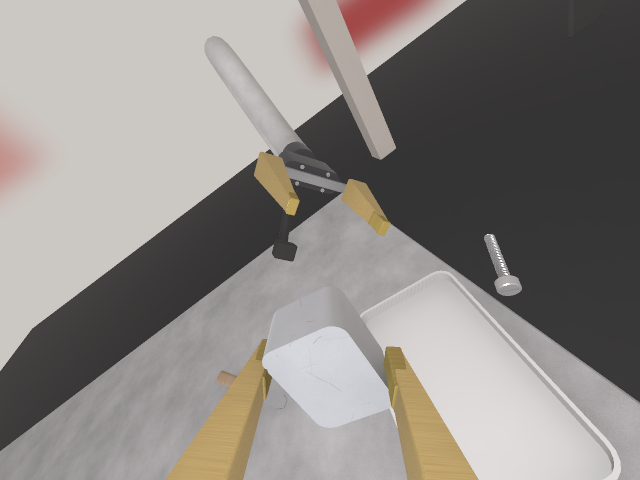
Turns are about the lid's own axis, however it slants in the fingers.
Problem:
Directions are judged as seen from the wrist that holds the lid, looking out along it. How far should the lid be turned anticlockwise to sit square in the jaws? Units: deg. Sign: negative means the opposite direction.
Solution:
-31.8
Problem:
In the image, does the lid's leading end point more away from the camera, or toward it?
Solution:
Away
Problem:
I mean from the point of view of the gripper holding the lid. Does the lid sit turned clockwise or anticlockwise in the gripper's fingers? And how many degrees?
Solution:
31.8° anticlockwise
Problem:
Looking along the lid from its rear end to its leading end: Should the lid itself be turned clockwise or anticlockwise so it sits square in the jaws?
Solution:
Clockwise
